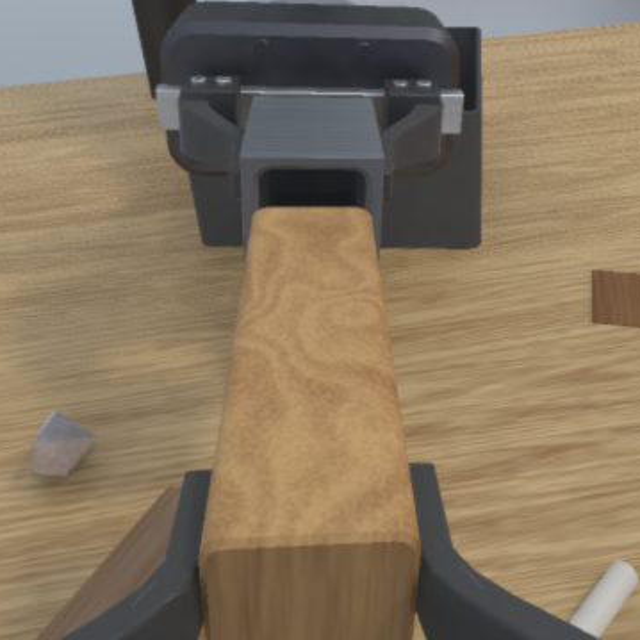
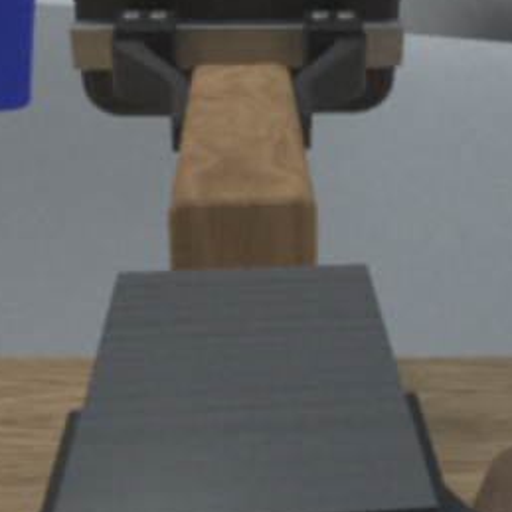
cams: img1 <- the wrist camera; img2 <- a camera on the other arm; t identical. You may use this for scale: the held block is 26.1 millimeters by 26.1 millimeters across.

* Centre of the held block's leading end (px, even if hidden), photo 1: x=312, y=258
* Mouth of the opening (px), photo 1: x=312, y=220
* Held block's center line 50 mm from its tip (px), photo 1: x=311, y=410
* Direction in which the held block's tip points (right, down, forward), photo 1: [-0.10, -0.43, 0.90]
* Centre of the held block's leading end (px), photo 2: x=244, y=266
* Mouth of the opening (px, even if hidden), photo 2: x=245, y=371
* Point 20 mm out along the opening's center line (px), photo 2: x=244, y=300
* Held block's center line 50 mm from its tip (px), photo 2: x=242, y=160
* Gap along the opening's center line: 25.2 mm
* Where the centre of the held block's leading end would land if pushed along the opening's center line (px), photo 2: x=245, y=350
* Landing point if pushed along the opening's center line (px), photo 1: x=312, y=208

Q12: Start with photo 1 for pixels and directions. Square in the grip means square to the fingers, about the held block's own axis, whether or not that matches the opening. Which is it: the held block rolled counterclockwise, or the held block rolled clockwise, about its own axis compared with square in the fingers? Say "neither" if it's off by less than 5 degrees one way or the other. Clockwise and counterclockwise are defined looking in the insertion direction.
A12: neither

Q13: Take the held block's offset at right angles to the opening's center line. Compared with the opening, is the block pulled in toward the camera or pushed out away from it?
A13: Pulled in

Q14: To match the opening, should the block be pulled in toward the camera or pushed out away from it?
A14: Pushed out
